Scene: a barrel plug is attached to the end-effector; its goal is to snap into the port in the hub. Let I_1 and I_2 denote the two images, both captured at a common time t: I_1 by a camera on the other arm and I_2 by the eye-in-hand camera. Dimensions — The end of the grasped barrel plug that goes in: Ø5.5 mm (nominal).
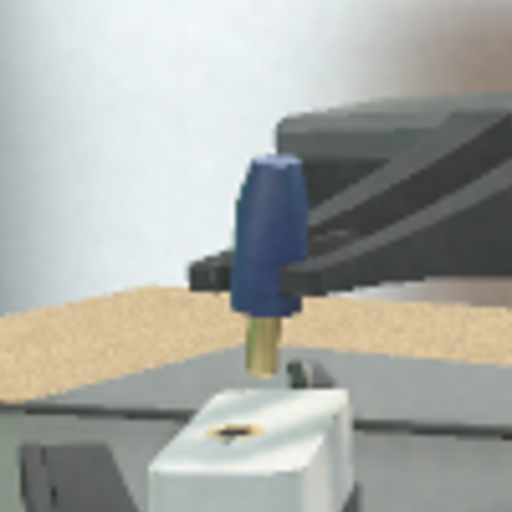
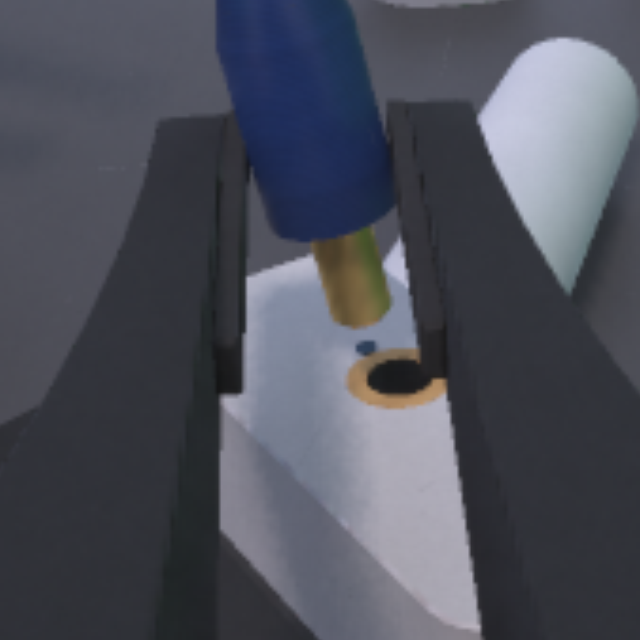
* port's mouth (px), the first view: (235,432)
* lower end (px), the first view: (261,373)
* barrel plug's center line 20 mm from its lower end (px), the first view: (269,252)
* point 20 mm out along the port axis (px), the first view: (227,310)
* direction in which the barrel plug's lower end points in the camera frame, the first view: [-0.03, 0.92, 0.40]
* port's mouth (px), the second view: (400,377)
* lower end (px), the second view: (364,316)
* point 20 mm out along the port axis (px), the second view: (389,185)
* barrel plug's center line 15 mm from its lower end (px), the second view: (322,165)
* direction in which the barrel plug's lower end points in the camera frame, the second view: [0.19, 0.88, 0.43]
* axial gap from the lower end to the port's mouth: 0.0093 m
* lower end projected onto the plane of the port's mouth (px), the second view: (369,404)
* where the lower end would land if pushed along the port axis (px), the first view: (264,428)
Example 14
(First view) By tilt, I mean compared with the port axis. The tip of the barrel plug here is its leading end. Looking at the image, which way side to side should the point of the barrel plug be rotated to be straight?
Right
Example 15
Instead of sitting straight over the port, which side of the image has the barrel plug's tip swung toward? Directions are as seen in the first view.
Left
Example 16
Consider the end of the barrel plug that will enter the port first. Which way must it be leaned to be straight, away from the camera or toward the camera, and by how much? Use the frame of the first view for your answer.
Toward the camera, 8°
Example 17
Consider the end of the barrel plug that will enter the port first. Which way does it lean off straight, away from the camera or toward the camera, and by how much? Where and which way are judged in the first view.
Away from the camera, 8°
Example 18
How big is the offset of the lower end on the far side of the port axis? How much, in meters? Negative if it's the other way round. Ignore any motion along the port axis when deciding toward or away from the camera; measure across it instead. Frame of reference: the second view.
-0.0040
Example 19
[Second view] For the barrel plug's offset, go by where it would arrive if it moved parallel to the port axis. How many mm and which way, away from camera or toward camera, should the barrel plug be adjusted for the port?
4.0 mm away from the camera.
